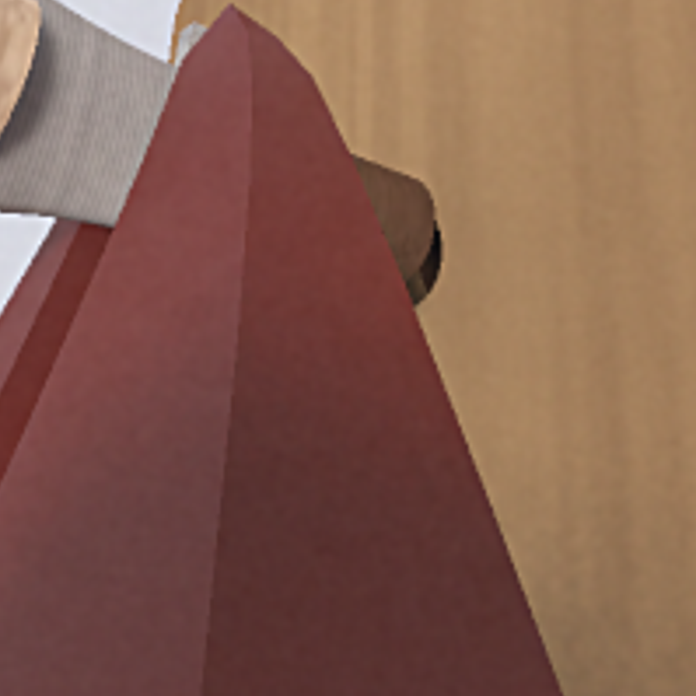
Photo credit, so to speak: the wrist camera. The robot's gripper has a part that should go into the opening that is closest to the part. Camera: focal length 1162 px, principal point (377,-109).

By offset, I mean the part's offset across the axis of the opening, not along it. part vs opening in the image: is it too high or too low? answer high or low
high
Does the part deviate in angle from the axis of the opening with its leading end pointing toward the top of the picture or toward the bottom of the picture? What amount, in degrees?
down, 11°
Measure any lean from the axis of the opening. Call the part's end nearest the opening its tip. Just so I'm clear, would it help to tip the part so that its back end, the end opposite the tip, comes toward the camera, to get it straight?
Yes
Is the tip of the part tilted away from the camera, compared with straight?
No
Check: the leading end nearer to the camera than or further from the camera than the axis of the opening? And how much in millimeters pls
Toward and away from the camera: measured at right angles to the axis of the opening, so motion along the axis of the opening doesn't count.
nearer, 7 mm
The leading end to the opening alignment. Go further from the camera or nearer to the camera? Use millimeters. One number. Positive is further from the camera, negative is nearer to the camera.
7
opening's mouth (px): (404,252)
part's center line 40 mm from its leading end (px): (24,99)
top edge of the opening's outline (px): (408,197)
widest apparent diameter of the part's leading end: 108 px
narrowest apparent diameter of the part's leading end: 60 px
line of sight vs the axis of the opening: 47°
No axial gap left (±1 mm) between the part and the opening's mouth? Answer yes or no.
no
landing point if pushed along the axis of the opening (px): (452,237)
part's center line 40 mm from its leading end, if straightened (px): (22,199)
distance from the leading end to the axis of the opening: 7 mm
